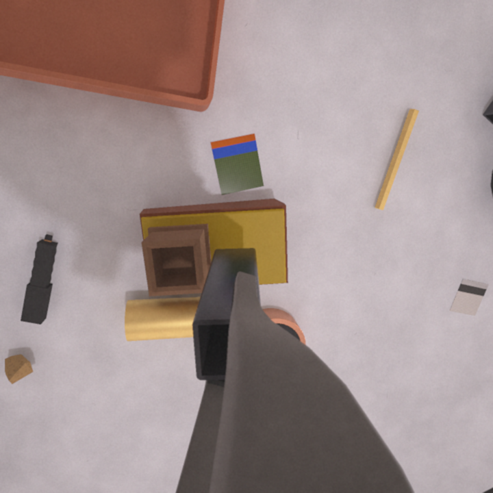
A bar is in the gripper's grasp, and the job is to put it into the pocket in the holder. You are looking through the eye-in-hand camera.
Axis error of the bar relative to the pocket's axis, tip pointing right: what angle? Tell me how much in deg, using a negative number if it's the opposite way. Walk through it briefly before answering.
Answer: Tip at [235, 268]
10 mm back along its center line: [235, 275]
If it were straight, that would be at [235, 275]
The difference has a component of 0.5 px left
At about 2.16 px/mm, that's 0.5 / 2.16 = 0.2 mm
Its tail end leans asin(0.2 / 10) = 1° that way, so its tip points right
Answer: 1
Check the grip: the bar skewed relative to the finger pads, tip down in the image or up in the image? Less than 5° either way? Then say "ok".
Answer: ok
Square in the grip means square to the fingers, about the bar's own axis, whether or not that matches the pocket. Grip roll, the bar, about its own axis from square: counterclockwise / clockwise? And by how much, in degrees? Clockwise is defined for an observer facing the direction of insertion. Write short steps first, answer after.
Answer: Across its tip, its midline runs from [215, 268] to [256, 267]
Square in the fingers, that would run from [216, 262] to [255, 273]
So it's rolled about 19° counterclockwise
Answer: 19° counterclockwise
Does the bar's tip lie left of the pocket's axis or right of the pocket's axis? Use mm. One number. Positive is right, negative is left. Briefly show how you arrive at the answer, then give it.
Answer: Tip at [235, 268], pocket at [173, 268]
Gap along the axis ≈ 0.5 mm
Pushed straight in, it lands at [235, 267]
Its miss has a component of 59.7 px right
Scale that way ≈ 2.05 px/mm
Offset = 59.7 / 2.05 = 29.1 mm
Answer: 29.1
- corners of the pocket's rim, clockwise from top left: [150, 249], [192, 246], [196, 286], [155, 288]
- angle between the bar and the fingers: 0°
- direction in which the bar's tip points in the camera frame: [0.00, -0.28, 0.96]
